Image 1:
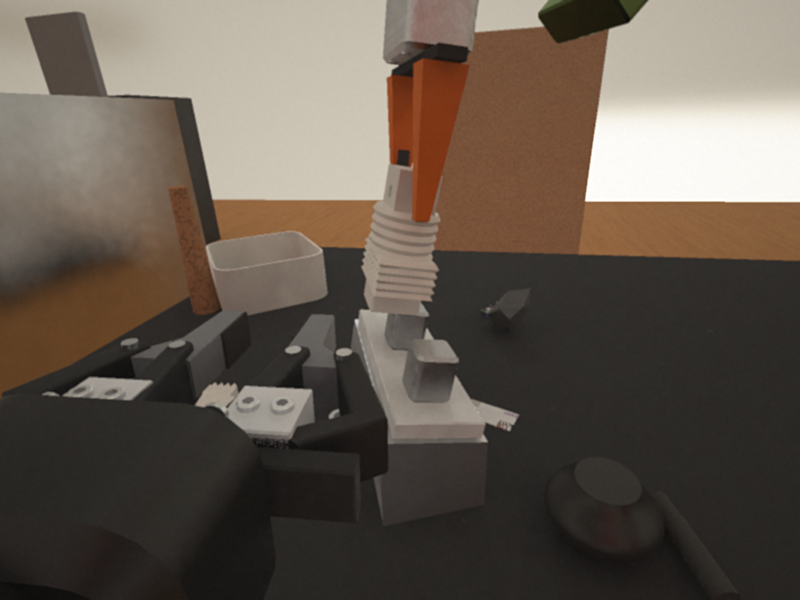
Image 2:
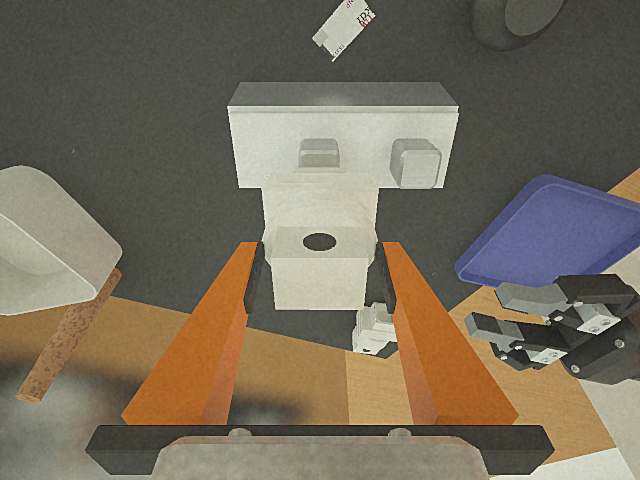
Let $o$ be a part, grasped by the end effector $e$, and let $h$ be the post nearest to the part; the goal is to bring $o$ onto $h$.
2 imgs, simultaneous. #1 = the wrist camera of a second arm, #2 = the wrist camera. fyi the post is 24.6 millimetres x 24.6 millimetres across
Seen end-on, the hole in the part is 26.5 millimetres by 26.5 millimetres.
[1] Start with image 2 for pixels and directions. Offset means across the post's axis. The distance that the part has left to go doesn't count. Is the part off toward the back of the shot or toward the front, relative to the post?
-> Toward the back
